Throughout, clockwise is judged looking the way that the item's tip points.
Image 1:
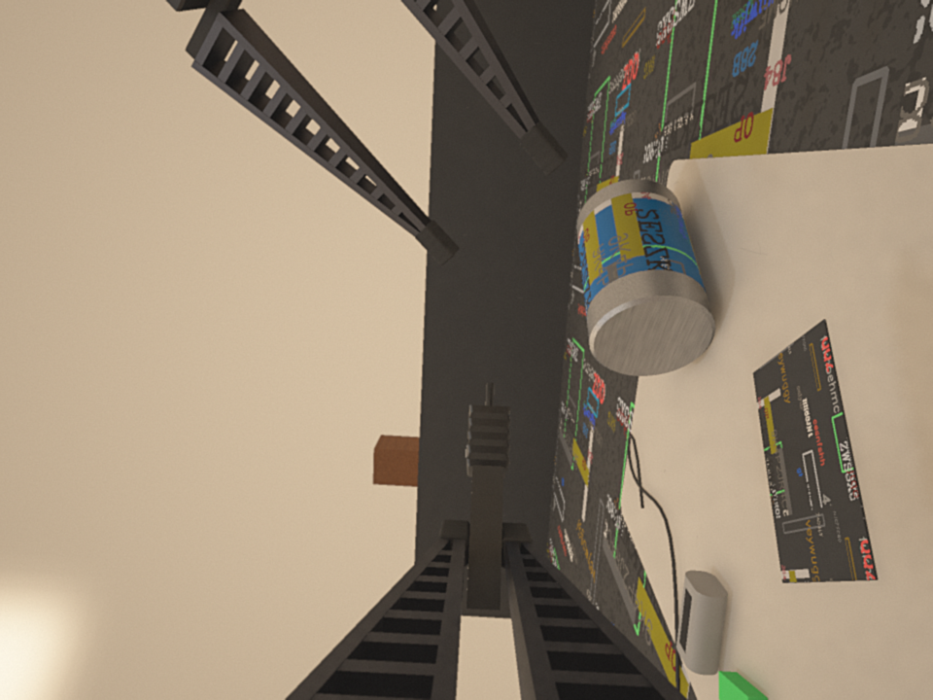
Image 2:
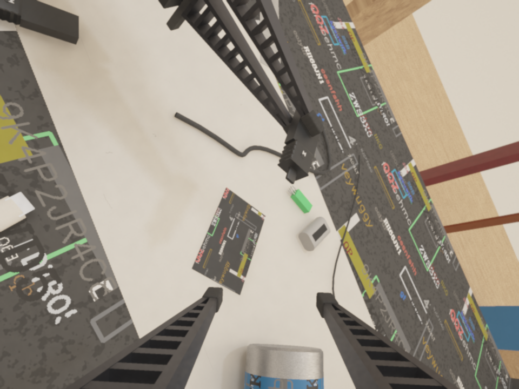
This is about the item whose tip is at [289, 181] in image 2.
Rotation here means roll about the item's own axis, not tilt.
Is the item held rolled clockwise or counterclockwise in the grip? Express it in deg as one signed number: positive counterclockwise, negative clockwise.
0
